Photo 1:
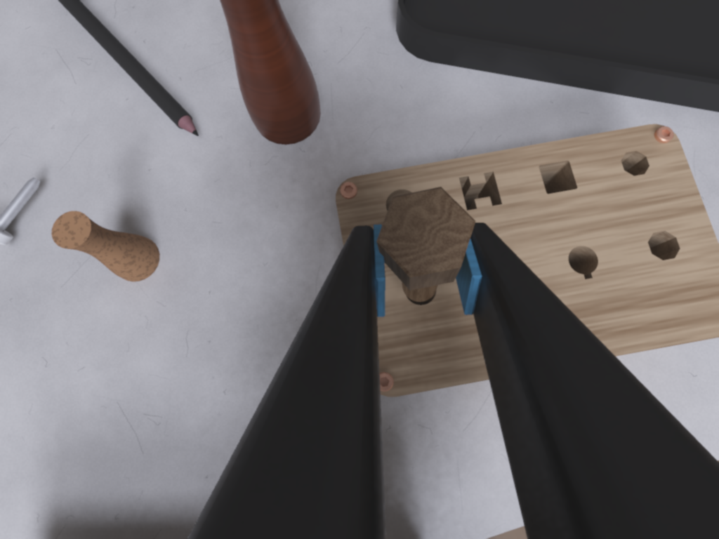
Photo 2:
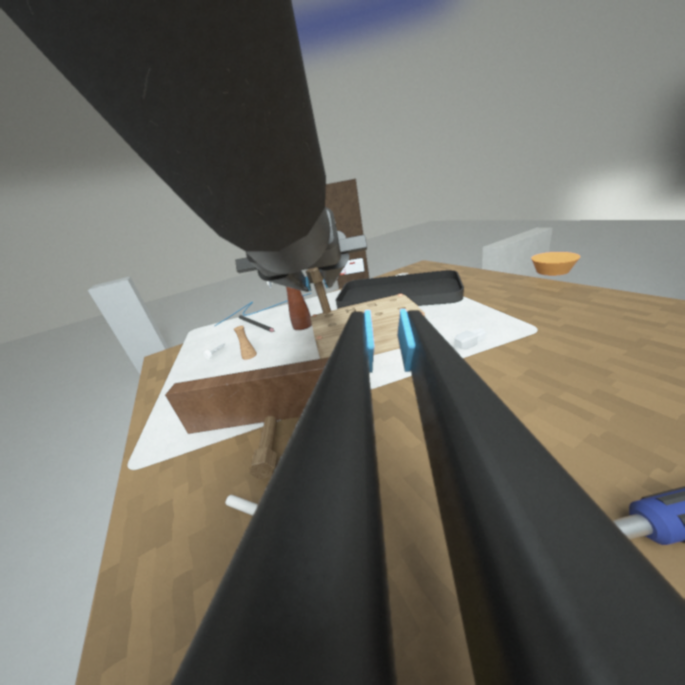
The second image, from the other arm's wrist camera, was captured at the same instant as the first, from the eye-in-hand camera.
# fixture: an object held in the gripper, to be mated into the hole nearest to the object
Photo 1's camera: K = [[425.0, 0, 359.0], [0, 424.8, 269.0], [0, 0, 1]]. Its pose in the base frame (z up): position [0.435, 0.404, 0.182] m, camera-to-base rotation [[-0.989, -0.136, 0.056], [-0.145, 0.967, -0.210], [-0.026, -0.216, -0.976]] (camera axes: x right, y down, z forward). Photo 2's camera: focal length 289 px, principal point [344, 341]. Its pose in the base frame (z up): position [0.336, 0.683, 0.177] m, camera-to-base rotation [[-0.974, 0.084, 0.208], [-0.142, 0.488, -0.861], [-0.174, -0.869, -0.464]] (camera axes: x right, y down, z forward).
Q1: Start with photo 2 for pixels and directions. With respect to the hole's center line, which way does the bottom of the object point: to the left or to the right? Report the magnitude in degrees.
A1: 5° right
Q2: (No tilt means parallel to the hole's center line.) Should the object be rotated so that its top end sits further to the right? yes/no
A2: yes
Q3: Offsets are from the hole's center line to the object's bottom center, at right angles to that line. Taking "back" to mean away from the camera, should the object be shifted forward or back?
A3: back
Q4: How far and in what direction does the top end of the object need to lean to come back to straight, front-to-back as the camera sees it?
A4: 2° toward the camera
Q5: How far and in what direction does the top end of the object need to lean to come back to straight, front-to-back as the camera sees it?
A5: 2° toward the camera
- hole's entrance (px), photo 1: [420, 289]
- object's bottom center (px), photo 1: [419, 284]
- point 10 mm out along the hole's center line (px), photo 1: [423, 284]
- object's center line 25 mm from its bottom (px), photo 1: [421, 265]
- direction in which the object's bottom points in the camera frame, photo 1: [0.11, 0.23, 0.97]
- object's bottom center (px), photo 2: [327, 312]
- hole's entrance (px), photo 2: [332, 324]
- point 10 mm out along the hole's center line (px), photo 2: [330, 317]
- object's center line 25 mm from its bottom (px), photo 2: [320, 292]
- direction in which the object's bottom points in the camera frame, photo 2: [0.26, 0.86, 0.44]
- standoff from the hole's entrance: 17.6 mm
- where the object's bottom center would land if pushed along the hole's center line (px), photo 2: [330, 325]
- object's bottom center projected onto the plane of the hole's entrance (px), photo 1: [413, 293]
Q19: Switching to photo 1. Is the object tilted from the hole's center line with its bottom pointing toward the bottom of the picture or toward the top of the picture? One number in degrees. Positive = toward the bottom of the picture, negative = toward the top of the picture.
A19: 1
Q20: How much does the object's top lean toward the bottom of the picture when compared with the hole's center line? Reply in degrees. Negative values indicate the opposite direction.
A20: -1
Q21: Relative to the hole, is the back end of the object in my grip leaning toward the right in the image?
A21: No
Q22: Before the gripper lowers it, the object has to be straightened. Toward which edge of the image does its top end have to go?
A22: Right
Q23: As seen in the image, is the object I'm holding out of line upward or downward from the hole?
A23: downward
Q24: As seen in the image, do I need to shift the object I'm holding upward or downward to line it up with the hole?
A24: upward
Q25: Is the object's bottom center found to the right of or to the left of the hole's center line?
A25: left
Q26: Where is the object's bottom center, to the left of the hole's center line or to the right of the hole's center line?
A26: left
